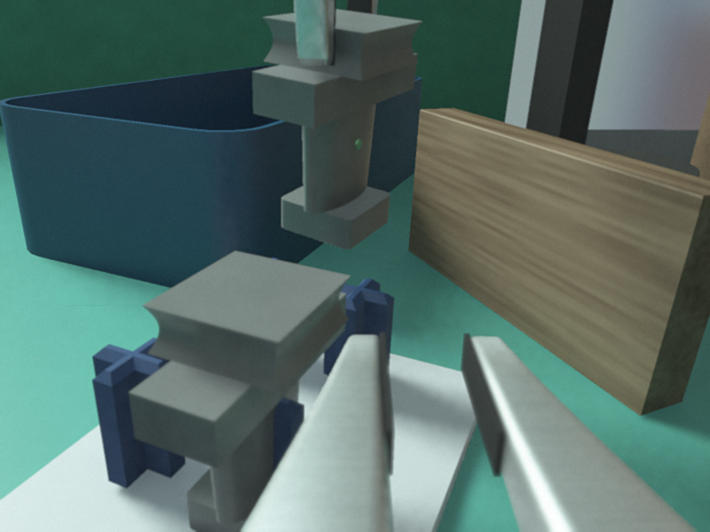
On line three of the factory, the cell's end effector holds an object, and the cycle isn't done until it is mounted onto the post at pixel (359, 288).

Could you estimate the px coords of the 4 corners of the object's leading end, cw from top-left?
[278, 227], [324, 201], [389, 221], [348, 251]

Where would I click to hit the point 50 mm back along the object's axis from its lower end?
[344, 47]

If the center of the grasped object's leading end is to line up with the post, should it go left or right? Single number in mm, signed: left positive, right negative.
-7.9

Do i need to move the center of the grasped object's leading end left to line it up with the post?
no

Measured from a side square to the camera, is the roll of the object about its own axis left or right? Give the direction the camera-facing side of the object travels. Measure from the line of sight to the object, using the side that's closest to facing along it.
left

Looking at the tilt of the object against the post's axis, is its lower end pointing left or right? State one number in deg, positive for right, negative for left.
-1

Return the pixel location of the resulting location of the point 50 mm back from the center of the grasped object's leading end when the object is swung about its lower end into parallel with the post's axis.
[340, 45]

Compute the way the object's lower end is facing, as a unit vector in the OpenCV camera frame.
[-0.06, 0.86, 0.50]

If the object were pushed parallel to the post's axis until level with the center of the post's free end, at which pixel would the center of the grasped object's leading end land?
[334, 273]

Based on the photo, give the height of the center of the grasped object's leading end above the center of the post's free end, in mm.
16.0 mm

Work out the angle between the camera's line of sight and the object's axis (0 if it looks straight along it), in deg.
64°

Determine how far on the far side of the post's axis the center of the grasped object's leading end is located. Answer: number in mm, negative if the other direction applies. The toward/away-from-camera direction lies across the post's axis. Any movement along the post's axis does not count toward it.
9.7

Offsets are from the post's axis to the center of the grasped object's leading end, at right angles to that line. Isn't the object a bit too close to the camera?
No

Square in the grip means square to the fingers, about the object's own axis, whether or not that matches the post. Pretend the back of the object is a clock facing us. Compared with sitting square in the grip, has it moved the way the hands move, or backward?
It has moved the way the hands move, 18°.

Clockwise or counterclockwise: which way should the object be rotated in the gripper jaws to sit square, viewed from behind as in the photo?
Counterclockwise

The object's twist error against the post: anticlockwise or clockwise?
The twist error is clockwise.

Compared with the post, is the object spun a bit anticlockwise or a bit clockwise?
clockwise

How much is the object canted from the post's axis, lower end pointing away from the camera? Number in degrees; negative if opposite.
6

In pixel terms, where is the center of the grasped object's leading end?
[335, 224]
